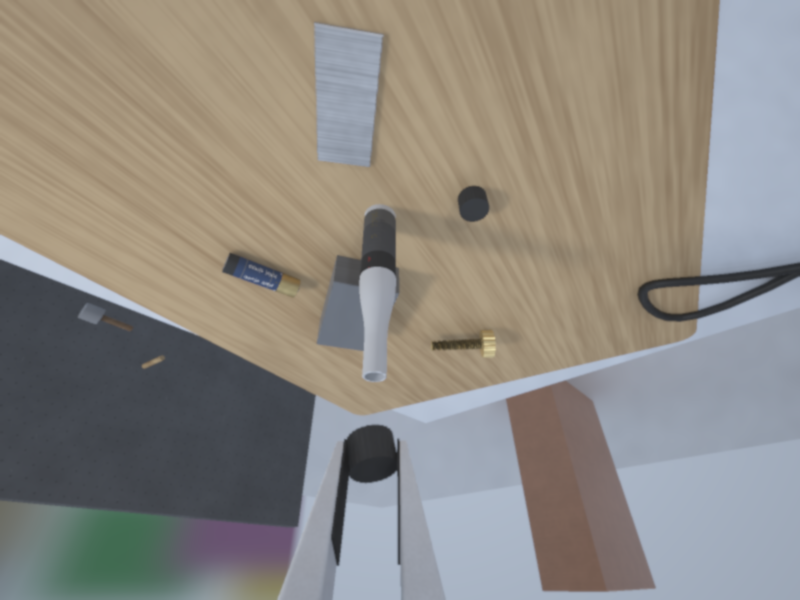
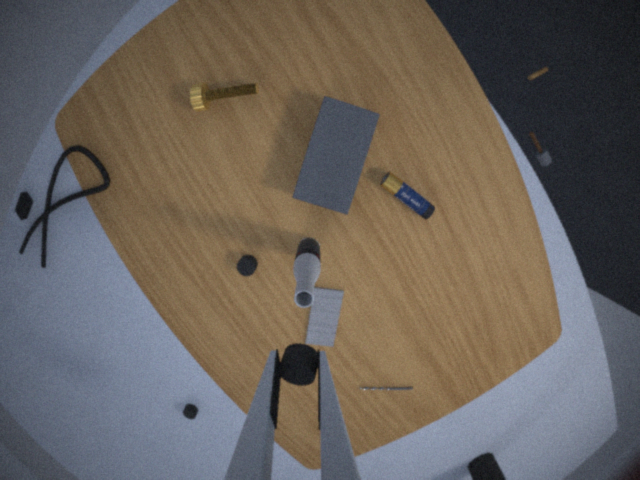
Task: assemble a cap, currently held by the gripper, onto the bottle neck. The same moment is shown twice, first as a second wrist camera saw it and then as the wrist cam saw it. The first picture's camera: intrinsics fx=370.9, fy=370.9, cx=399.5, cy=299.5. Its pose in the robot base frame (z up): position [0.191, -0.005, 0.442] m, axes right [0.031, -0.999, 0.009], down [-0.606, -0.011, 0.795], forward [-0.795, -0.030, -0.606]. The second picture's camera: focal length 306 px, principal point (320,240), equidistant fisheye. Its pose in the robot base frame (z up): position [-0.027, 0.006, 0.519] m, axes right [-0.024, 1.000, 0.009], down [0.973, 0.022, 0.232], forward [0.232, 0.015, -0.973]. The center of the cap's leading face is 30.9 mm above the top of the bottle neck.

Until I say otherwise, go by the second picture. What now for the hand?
Tilt the cap's back end 9 degrees right and 15 degrees toward the camera, pivoting on its leading end. Move the cap 1.4 mm left and 15.0 mm toward the camera. Then guide it straight on.
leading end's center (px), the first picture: (369,438)
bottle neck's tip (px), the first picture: (374,376)
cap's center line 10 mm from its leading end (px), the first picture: (373,465)
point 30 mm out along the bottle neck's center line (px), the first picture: (372,448)
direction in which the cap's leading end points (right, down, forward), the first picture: [-0.20, -0.61, 0.77]
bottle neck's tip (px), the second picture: (303,299)
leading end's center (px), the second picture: (302,355)
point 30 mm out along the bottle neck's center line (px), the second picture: (301,326)
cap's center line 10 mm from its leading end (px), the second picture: (297,371)
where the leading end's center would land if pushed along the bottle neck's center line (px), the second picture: (304,323)
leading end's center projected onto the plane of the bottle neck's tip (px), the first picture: (372,360)
